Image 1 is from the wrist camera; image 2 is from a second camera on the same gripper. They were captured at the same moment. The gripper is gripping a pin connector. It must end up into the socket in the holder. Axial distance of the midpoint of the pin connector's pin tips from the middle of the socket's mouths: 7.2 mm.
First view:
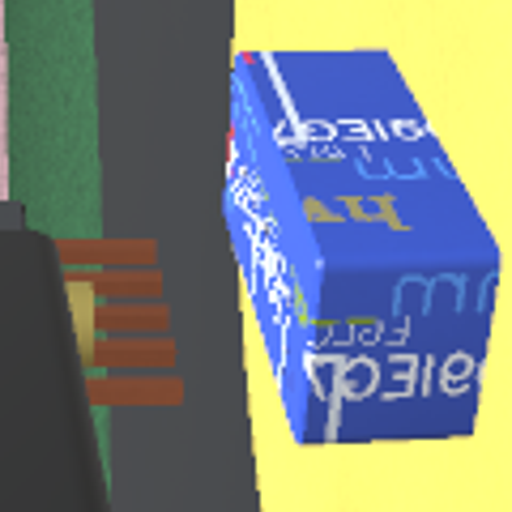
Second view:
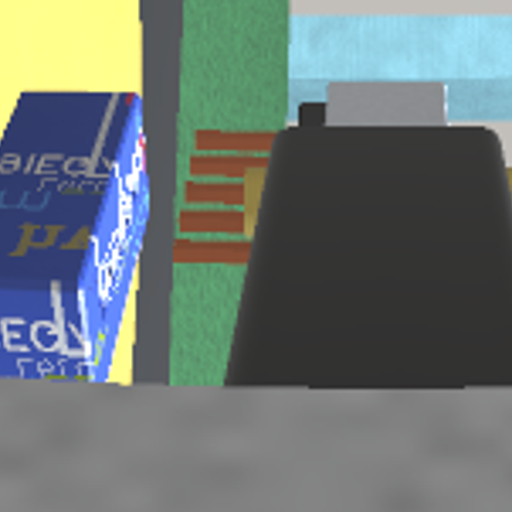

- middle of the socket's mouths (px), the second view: (120, 242)
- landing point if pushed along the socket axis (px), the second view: (112, 190)

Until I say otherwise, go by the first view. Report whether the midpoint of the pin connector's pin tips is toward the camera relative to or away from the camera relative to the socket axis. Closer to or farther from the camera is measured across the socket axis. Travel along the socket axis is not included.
away

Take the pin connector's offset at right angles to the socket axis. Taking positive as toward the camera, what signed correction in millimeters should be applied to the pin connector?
+3 mm
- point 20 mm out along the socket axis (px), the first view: (3, 237)
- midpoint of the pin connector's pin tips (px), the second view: (185, 192)

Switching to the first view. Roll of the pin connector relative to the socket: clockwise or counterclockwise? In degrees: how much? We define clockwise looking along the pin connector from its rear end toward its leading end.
1 degree clockwise
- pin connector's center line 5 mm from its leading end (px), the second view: (236, 193)
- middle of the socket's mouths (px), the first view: (263, 233)
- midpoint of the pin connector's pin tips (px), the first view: (167, 317)
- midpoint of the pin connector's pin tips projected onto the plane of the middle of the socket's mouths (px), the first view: (258, 315)
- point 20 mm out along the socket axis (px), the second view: (318, 246)
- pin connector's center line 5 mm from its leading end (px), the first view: (103, 317)

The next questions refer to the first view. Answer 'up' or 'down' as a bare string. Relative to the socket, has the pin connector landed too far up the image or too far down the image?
down

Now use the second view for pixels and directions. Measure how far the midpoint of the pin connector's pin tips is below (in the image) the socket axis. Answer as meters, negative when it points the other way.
-0.005
